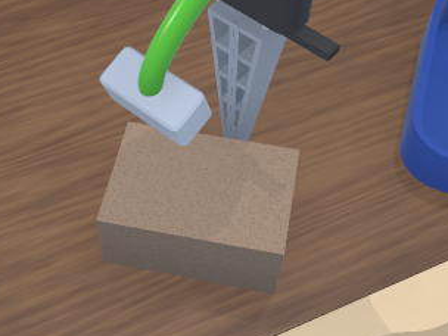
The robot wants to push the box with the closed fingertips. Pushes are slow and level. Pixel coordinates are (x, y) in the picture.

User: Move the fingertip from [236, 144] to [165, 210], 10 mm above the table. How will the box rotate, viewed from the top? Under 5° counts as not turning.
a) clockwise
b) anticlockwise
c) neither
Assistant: b
